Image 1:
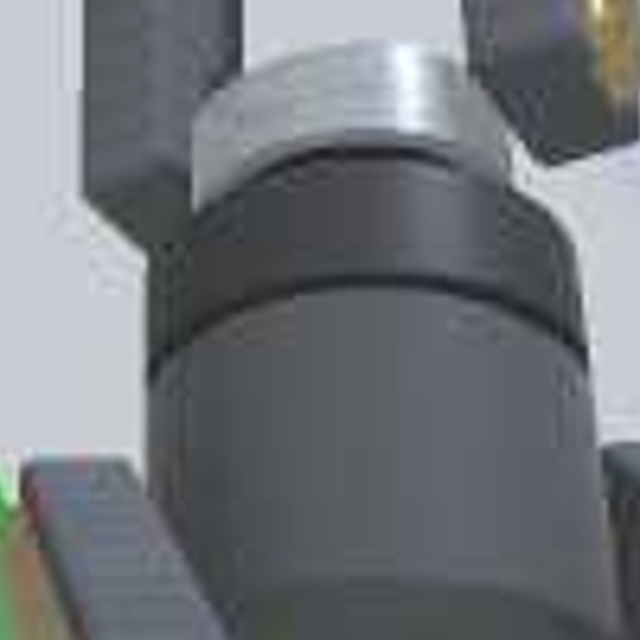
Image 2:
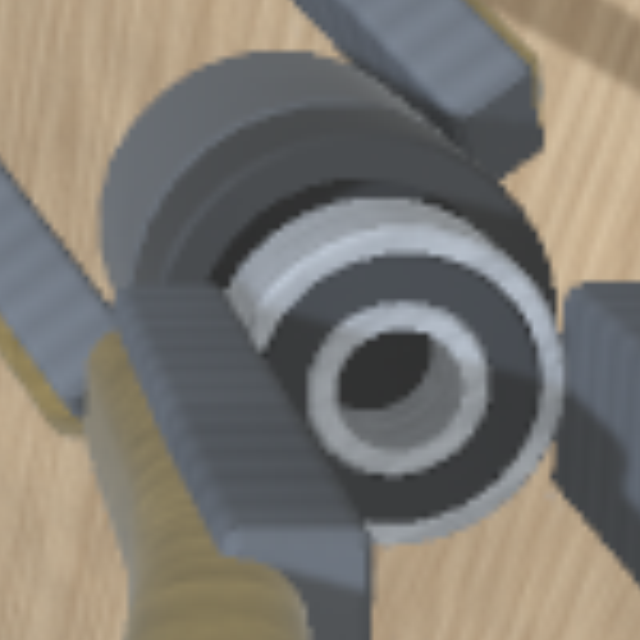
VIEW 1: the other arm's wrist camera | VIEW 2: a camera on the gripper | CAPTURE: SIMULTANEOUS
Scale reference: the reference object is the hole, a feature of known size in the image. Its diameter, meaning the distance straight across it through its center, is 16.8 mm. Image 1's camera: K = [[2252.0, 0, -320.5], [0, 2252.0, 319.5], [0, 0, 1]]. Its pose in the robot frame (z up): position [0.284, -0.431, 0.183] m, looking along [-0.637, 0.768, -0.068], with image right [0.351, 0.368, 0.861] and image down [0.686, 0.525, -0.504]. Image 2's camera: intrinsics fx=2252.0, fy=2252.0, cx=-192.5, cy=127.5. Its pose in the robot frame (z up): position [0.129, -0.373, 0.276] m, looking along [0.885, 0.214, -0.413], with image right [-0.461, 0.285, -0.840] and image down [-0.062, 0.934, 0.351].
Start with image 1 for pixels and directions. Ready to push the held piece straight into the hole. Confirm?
Yes. It's lined up and straight, so guide it straight in.
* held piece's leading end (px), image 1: [351, 222]
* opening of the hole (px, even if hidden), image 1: [354, 278]
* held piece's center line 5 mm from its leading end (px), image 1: [347, 146]
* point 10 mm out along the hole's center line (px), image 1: [345, 125]
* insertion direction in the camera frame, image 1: [-0.11, 0.84, -0.52]
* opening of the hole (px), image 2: [354, 331]
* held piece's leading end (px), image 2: [370, 353]
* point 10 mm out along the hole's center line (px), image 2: [402, 395]
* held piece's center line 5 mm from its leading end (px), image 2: [395, 385]
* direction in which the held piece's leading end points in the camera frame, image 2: [0.00, -0.22, 0.97]
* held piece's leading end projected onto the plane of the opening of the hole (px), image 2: [354, 331]
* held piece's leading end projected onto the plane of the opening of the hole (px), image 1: [354, 278]

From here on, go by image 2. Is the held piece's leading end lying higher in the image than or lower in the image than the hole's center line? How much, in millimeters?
0.0 mm
